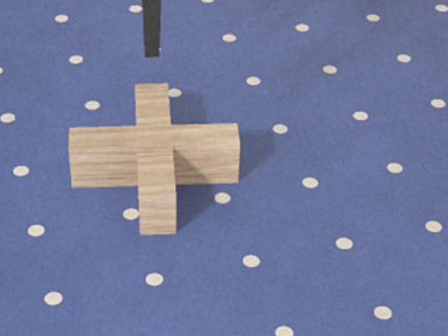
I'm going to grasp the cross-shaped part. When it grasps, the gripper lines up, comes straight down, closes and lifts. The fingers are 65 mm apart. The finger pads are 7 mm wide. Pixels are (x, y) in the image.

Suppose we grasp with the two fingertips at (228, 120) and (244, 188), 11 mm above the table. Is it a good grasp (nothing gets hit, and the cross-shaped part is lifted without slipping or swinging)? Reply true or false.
true
